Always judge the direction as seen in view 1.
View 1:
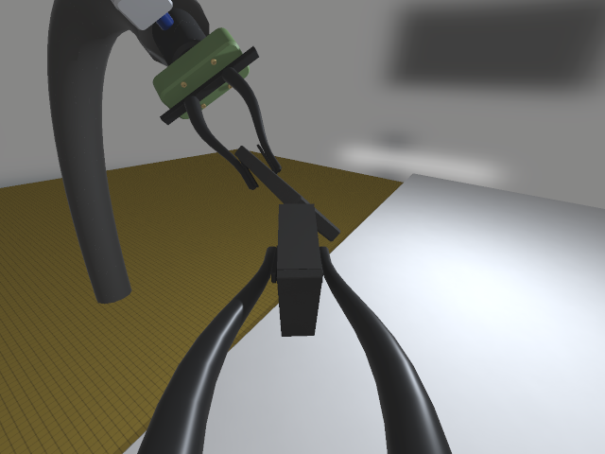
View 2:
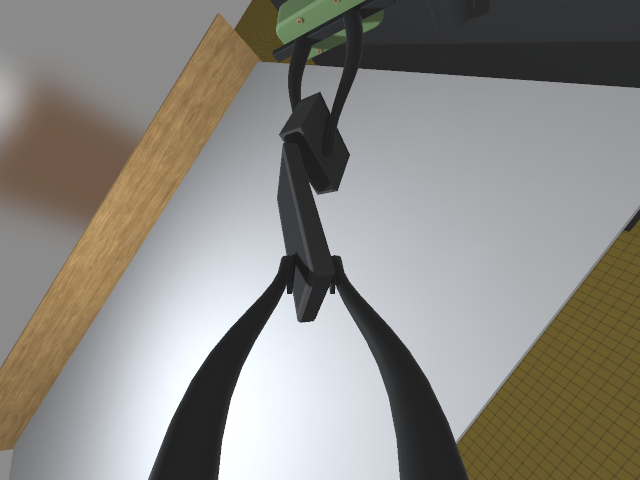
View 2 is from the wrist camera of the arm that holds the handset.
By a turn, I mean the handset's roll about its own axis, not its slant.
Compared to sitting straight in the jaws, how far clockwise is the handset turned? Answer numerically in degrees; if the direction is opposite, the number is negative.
-11
